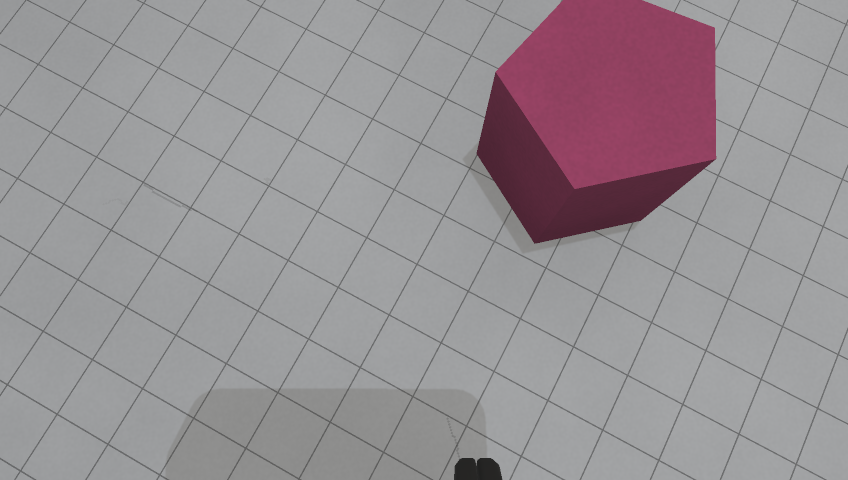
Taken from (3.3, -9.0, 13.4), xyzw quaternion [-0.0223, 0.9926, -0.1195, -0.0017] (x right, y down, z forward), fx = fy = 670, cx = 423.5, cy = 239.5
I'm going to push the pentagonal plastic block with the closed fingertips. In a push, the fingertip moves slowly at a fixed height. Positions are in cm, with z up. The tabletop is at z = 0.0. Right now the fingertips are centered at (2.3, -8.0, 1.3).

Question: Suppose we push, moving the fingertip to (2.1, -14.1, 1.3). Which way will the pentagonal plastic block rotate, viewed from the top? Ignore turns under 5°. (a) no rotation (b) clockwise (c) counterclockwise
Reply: b
